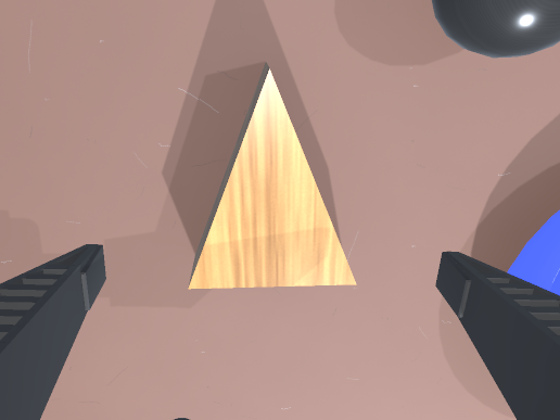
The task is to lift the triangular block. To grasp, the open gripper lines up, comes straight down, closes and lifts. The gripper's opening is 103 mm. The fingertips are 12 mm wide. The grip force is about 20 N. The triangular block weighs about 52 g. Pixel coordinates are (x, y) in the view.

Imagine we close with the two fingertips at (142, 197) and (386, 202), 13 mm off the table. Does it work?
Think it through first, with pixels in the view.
Way in: clear.
The fingers overlap it by 15 mm from their tips.
Width at the pads: 47 mm
Once gripped, the pads press on it about 20° from head-on.
Weight: about 52 g
Center of mass: (269, 208), 3 mm horizontally from the middle of where it's gripped
The pads can hold that.
Answer: Yes.
